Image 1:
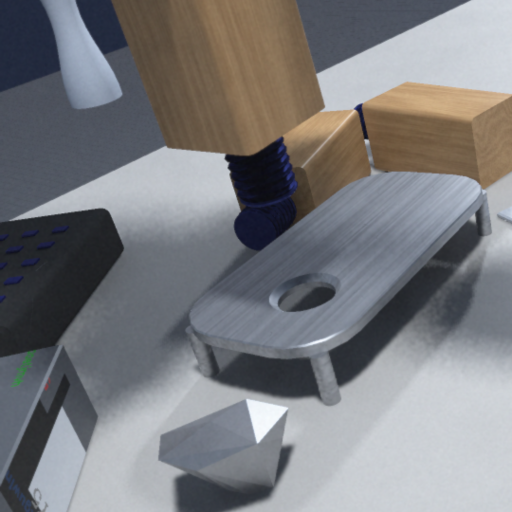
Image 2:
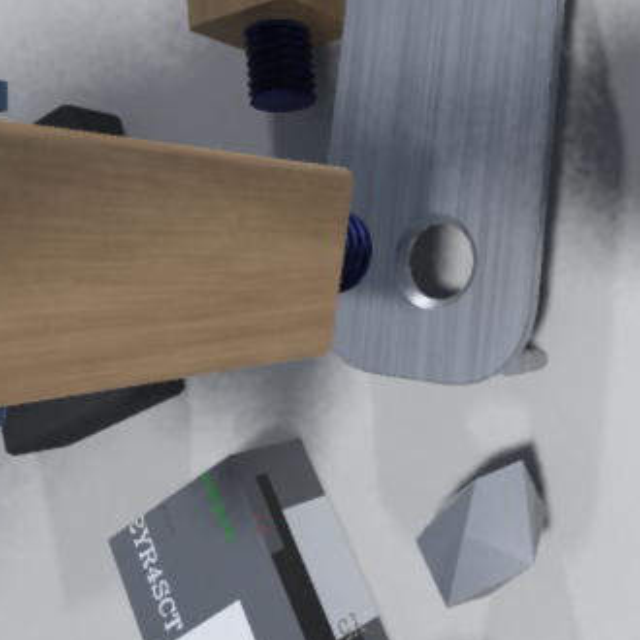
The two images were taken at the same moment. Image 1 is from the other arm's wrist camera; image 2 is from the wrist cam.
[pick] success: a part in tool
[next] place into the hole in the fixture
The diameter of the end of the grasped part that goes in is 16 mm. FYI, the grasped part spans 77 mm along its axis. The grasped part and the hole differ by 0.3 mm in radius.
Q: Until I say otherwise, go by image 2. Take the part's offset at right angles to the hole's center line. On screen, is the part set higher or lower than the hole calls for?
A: higher
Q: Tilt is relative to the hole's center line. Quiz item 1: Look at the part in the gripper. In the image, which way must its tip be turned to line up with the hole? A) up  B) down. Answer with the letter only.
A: B
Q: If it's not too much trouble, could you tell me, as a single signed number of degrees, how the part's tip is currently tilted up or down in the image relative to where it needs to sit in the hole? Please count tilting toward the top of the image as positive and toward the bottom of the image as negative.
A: +2°
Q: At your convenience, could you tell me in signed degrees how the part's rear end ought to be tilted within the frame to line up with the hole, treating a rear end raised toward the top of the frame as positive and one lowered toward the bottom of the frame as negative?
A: +2°
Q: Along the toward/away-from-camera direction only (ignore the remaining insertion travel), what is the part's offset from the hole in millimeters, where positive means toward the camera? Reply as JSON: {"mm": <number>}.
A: {"mm": -3.2}
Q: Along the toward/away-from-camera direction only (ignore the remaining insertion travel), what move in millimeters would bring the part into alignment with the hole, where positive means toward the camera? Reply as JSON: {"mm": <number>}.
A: {"mm": 3.2}
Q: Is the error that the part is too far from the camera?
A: Yes
